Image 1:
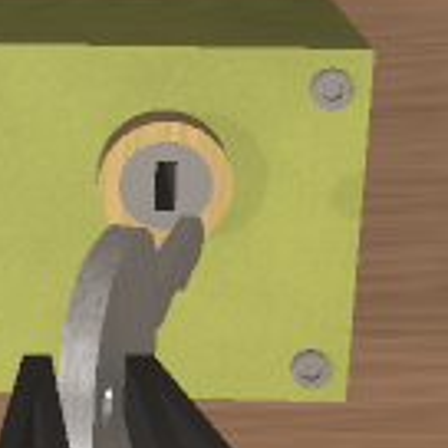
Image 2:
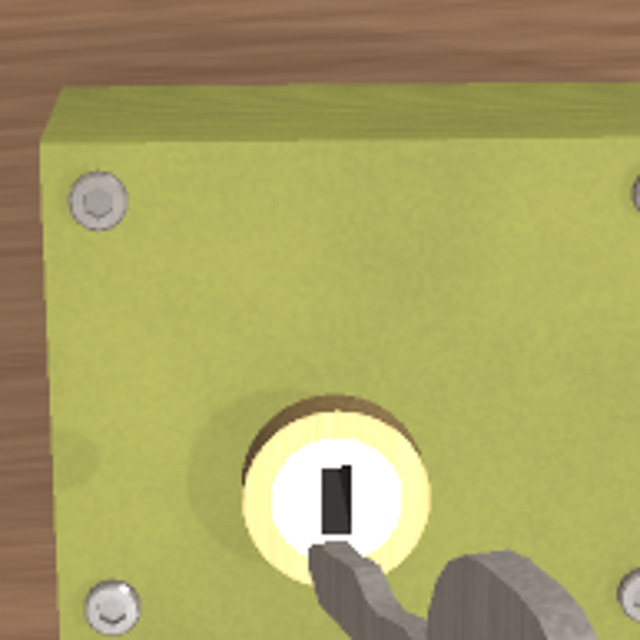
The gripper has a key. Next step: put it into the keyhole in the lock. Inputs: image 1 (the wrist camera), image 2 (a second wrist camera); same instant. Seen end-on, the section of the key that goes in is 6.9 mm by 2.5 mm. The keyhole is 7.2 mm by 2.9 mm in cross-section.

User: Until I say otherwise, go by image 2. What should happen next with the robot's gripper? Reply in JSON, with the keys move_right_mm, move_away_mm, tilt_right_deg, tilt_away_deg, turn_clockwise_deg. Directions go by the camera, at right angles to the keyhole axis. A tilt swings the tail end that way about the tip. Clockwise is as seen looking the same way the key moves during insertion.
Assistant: {"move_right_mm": 2.3, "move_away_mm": 1.1, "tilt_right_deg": -15, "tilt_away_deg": -3, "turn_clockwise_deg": 0}

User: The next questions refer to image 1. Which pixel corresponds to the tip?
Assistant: (194, 234)

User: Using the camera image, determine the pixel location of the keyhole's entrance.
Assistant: (165, 185)

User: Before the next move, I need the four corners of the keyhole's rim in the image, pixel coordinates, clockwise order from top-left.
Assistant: (156, 160), (177, 161), (174, 211), (153, 210)

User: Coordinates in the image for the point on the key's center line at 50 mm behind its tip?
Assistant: (96, 393)

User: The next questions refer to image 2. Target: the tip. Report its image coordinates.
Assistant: (321, 555)

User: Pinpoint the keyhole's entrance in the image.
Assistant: (336, 500)

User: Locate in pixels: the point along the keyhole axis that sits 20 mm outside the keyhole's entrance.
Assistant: (350, 571)

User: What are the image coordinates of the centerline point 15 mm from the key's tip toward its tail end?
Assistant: (378, 613)

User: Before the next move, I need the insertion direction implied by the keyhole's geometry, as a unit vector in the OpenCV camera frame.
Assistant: [-0.07, -0.30, 0.95]

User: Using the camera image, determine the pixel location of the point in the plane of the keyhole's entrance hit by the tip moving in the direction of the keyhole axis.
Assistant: (311, 494)

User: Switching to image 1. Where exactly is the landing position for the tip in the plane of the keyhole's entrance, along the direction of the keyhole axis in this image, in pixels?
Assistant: (183, 191)
